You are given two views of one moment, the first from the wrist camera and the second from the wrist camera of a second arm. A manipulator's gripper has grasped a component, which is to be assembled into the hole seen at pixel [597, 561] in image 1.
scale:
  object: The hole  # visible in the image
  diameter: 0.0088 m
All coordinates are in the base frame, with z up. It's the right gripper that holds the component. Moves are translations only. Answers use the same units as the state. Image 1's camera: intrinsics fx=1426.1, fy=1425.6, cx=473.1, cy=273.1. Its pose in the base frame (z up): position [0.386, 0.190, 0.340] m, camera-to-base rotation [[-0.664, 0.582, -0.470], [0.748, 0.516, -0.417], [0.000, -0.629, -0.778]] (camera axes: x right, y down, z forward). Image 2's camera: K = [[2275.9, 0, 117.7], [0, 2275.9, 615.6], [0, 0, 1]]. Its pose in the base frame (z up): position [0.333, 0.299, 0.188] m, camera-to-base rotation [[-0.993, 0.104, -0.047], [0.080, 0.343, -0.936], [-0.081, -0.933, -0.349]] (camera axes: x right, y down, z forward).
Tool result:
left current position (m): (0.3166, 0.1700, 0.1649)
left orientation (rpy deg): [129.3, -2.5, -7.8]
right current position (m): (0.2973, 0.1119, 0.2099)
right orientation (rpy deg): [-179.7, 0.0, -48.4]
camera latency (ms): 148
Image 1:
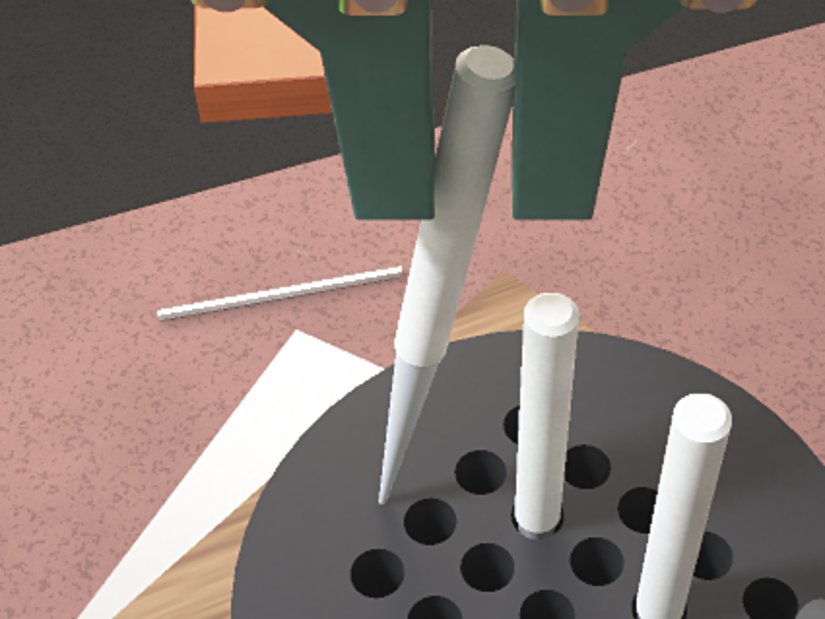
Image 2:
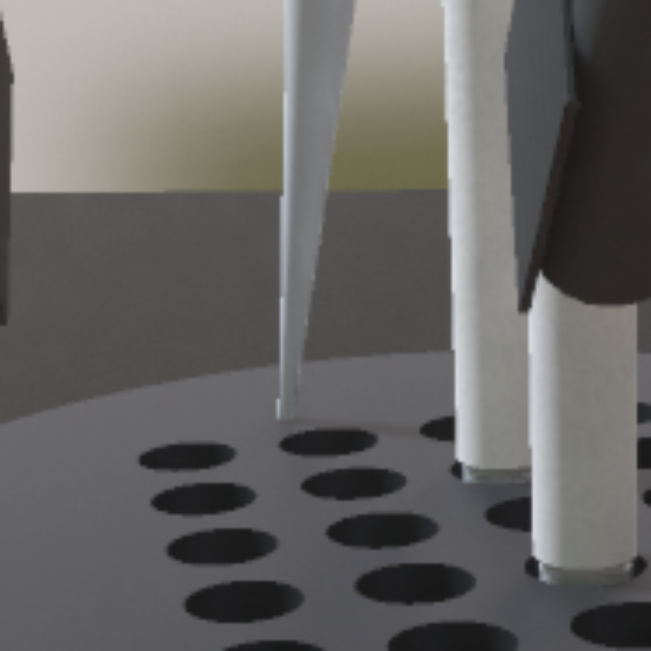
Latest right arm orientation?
[-179.7, 0.0, -48.4]
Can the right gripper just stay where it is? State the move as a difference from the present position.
(0.0000, 0.0000, 0.0000)
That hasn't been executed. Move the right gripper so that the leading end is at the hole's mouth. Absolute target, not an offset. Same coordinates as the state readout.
(0.2822, 0.1454, 0.2096)
